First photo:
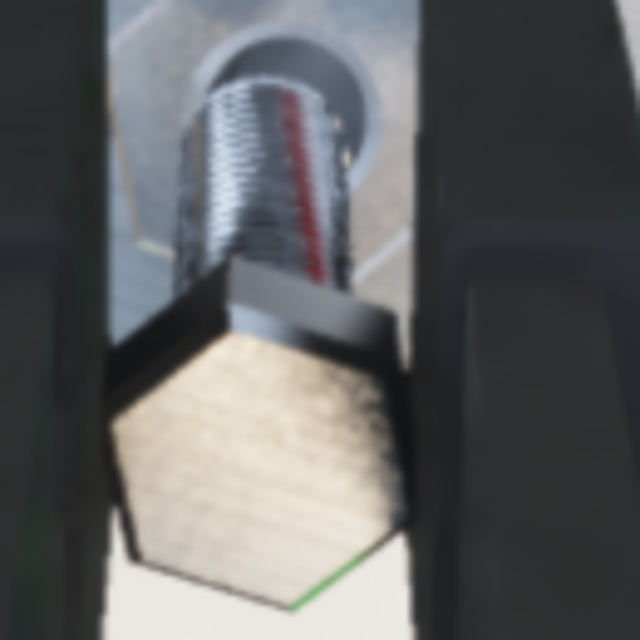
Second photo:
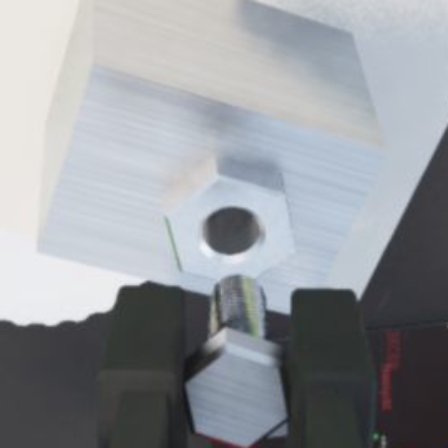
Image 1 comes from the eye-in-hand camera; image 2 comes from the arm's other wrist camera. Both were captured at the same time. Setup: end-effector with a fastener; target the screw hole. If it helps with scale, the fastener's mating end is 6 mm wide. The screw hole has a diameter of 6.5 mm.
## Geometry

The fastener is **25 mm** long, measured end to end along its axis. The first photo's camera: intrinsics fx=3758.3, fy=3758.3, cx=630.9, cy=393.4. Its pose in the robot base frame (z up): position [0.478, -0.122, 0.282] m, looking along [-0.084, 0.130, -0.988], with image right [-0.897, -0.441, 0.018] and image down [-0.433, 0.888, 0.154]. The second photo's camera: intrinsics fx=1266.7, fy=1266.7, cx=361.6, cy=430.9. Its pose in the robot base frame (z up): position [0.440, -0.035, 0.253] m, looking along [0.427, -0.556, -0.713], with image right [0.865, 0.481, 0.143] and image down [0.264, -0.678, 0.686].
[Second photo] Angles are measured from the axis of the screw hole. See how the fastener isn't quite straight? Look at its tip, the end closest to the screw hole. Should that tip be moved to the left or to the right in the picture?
Left
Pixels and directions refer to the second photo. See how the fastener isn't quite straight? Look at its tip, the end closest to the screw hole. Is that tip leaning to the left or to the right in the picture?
Right
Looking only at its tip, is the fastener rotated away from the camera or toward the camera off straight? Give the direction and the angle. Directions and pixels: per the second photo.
Away from the camera, 18°
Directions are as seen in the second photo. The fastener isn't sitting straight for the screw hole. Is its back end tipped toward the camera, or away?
Toward
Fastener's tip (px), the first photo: (264, 148)
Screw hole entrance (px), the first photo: (284, 119)
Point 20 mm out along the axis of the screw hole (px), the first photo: (241, 167)
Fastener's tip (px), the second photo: (237, 299)
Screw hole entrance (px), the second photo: (231, 235)
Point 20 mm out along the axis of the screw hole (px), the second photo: (245, 349)
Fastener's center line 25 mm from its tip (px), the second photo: (236, 398)
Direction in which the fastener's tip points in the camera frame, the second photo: [-0.08, -0.44, 0.89]
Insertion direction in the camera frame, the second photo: [-0.14, -0.69, 0.71]
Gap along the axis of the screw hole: 12 mm
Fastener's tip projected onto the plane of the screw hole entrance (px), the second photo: (230, 234)
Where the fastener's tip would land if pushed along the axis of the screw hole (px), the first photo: (287, 121)
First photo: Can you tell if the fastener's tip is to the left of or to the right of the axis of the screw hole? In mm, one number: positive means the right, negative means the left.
0
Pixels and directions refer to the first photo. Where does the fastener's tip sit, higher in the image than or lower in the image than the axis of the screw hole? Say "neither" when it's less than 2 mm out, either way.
neither
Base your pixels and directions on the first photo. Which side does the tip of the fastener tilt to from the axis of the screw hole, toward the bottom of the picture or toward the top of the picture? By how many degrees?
Up, 17°
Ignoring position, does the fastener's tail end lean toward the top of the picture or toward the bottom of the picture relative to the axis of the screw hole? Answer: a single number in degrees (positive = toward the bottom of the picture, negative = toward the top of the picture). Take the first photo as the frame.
17
